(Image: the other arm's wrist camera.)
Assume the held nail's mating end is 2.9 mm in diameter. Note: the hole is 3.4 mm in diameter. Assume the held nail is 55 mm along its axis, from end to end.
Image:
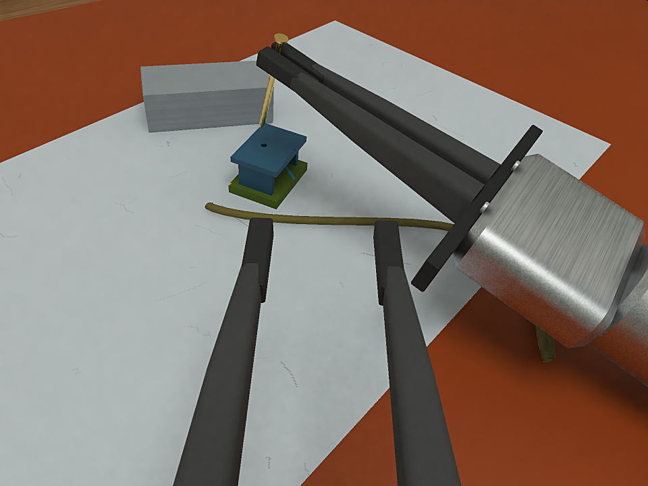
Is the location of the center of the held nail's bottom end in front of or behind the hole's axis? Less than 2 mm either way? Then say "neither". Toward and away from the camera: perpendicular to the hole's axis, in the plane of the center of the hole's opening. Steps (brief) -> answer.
Bottom at [260, 128], hole at [263, 145]
Gap along the axis ≈ 12.5 mm
Pushed straight in, it lands at [260, 148]
Its miss has a component of 3.7 px toward the viewer
Scale that way ≈ 1.1 px/mm
Offset = 3.7 / 1.1 = 3.4 mm
=> in front

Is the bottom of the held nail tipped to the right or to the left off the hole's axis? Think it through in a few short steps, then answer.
Bottom at [260, 128]
50 mm back along its center line: [279, 46]
If it were straight, that would be at [261, 36]
The difference has a component of 18.0 px to the right
At about 2.21 px/mm, that's 18.0 / 2.21 = 8.1 mm
Its tail end leans asin(8.1 / 50) = 9° that way, so its bottom points to the left
=> left

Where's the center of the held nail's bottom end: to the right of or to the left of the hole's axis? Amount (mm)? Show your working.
Bottom at [260, 128], hole at [263, 145]
Gap along the axis ≈ 12.5 mm
Pushed straight in, it lands at [260, 148]
Its miss has a component of 3.1 px to the left
Scale that way ≈ 1.87 px/mm
Offset = 3.1 / 1.87 = 1.7 mm
=> 1.7 mm left

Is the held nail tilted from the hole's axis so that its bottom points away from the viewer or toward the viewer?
away
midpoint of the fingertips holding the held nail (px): [268, 51]
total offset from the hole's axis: 3.8 mm
